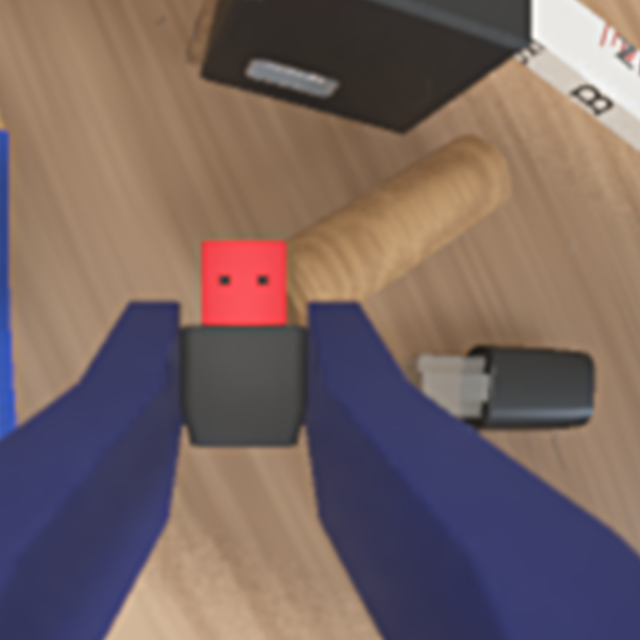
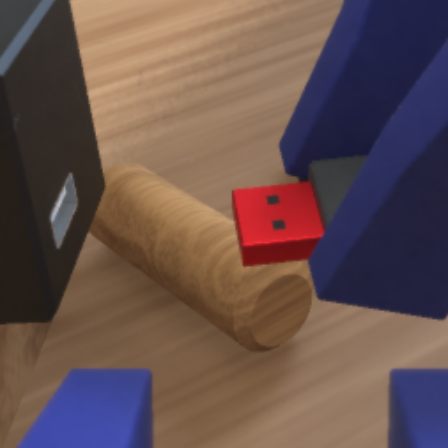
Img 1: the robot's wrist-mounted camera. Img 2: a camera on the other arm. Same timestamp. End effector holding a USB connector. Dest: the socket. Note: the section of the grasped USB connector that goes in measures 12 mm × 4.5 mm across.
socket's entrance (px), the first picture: [291, 78]
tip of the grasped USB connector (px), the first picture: [243, 241]
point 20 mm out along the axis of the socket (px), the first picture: [268, 204]
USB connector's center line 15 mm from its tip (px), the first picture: [243, 345]
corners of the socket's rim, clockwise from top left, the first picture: [256, 61], [336, 83], [325, 95], [248, 73]
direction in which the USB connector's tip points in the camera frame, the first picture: [0.00, -0.97, 0.22]
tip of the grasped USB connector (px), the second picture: [236, 227]
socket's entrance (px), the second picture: [64, 209]
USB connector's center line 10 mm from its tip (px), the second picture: [305, 220]
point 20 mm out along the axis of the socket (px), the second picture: [198, 202]
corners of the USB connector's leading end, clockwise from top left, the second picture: [231, 188], [242, 245], [242, 268], [232, 210]
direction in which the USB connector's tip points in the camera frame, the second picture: [-0.99, 0.10, -0.12]
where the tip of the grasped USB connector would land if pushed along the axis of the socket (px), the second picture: [65, 236]
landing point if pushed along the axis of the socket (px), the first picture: [274, 83]
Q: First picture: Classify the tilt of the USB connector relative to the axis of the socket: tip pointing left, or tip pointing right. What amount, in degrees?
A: 10.9° left
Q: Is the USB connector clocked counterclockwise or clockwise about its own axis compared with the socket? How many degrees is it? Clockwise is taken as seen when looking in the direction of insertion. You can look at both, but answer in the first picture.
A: 12.6° counterclockwise
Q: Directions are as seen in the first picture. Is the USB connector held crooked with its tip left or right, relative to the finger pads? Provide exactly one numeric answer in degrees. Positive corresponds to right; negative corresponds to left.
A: 0.0
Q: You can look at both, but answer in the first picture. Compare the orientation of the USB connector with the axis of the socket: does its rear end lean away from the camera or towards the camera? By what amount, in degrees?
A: 5.8° away
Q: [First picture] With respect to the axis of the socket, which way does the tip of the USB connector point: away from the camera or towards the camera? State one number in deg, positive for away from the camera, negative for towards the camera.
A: -5.8
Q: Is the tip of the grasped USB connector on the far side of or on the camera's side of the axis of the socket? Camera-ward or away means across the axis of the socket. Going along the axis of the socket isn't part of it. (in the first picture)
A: far side
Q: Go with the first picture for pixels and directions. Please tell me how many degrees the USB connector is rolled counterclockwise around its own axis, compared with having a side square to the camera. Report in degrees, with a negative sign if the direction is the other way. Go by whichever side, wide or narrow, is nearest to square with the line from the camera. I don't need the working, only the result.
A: 0.0
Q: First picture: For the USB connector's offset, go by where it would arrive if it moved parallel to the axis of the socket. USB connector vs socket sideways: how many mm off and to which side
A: 2.5 mm, left
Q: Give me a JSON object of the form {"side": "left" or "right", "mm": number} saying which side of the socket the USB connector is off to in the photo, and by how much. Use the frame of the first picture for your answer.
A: {"side": "left", "mm": 2.5}
